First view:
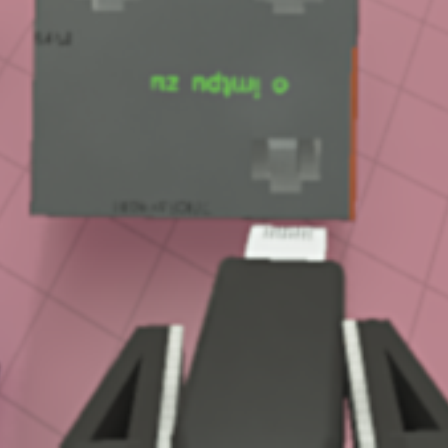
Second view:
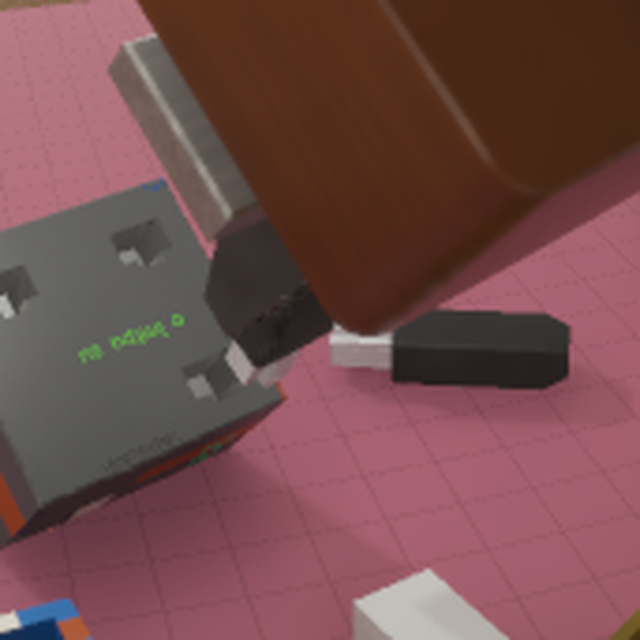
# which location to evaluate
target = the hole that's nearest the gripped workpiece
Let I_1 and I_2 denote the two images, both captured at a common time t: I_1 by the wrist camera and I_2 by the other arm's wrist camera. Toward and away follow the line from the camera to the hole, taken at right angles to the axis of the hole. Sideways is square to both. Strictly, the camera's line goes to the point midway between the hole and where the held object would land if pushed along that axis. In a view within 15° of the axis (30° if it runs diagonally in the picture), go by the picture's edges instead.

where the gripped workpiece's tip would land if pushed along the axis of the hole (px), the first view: [284, 185]
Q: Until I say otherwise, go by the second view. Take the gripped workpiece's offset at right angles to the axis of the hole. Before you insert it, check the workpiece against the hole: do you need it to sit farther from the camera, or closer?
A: Farther
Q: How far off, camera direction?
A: 1.5 mm too close to the camera.
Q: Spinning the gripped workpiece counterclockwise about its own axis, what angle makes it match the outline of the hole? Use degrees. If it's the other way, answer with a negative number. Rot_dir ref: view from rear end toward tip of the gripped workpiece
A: -2
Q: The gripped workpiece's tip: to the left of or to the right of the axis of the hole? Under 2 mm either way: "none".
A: right
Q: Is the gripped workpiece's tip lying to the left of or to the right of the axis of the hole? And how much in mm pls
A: 4.3 mm right
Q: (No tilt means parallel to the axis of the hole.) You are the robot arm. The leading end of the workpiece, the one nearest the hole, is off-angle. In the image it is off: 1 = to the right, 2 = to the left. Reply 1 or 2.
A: 1
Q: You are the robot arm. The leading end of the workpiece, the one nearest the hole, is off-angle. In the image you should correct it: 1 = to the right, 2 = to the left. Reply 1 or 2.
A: 2
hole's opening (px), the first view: [285, 159]
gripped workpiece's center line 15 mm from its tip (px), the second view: [278, 324]
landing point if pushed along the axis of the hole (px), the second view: [223, 393]
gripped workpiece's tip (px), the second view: [258, 359]
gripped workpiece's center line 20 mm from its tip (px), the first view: [279, 322]
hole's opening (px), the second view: [213, 373]
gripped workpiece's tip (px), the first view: [289, 249]
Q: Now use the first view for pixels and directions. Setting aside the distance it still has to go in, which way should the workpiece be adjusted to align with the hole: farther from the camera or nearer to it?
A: Nearer
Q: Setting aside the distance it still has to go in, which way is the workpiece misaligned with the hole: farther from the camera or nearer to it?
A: Farther
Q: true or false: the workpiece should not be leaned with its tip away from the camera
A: true
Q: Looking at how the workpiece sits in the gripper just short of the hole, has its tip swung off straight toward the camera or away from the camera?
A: Its tip has swung 7° away from the camera.
